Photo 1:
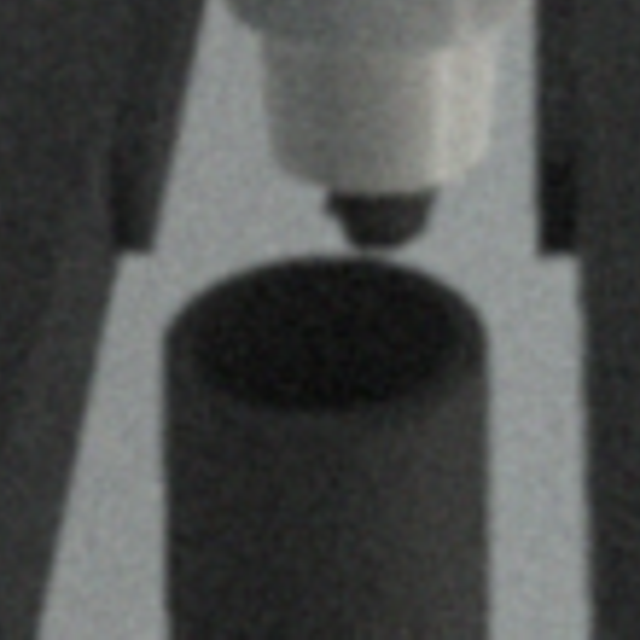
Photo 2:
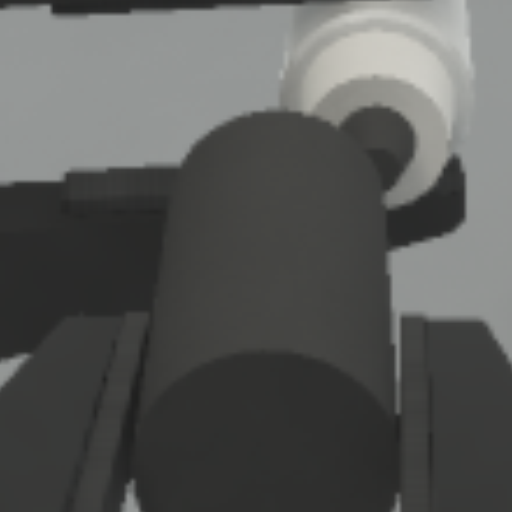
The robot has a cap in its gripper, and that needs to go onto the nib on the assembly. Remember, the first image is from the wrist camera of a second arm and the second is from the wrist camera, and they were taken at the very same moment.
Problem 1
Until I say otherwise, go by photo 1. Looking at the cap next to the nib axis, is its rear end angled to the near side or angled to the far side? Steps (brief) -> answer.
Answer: Leading end at (324, 336)
10 mm back along its center line: (326, 515)
If it were straight, that would be at (326, 519)
The difference has a component of 3.8 px to the far side
At about 11.36 px/mm, that's 3.8 / 11.36 = 0.3 mm
Its rear end leans asin(0.3 / 10) = 2° that way, so its leading end points to the near side
So: far side
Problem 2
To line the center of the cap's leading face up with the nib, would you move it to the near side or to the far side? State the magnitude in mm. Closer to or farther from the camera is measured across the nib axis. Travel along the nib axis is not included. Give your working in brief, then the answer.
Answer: Photo 1: leading end at (324, 336), nib at (378, 235)
Photo 2: leading end at (277, 207), nib at (375, 171)
Let g be the gap along the axis, d the offset away from photo 1's camera, and s the offset to the right in photo 1
s ≈ -2.9 mm
In photo 1 it looks 4.8 mm out along the axis: 0.89 g - 0.45 d = 4.8
In photo 2 it looks -7.7 mm across the axis (right is positive): 1.0 d + 0.04 s = -7.7
Solving: g = 1.6 mm, d = -7.6 mm
So: far side, 7.6 mm
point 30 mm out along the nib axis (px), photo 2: (371, 368)
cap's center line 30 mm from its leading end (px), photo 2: (269, 413)
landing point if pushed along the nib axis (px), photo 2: (278, 199)
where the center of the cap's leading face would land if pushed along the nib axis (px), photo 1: (324, 308)
